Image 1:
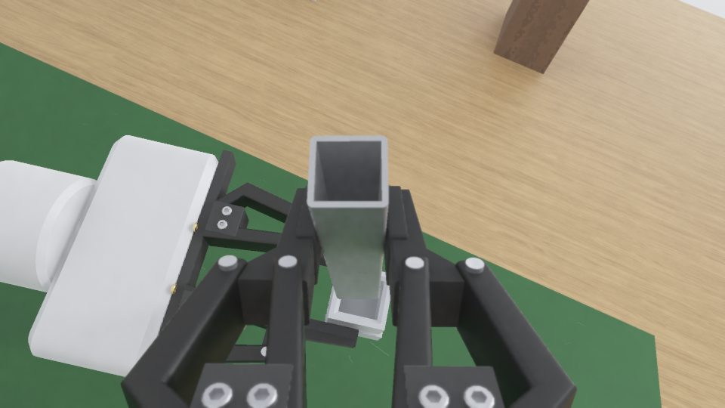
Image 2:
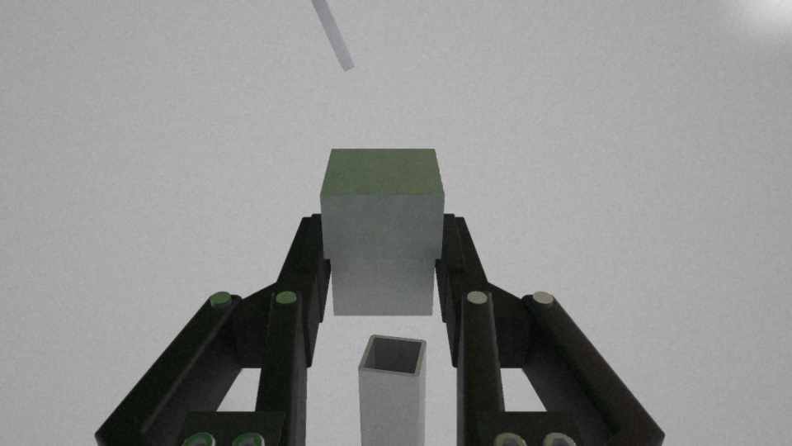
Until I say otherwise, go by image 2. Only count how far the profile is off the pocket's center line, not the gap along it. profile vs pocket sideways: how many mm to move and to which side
3.3 mm, left
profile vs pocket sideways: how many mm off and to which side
3.3 mm, right
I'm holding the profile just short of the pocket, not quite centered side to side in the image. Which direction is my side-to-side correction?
Leftward.
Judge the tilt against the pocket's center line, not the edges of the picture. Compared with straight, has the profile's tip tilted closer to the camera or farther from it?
Farther from the camera.
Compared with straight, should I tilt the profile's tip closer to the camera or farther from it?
Closer to the camera.
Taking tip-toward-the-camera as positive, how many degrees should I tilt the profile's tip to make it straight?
6 degrees
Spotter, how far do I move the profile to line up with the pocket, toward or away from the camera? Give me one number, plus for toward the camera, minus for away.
-4.8 mm
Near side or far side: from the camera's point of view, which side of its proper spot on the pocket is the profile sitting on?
Near side
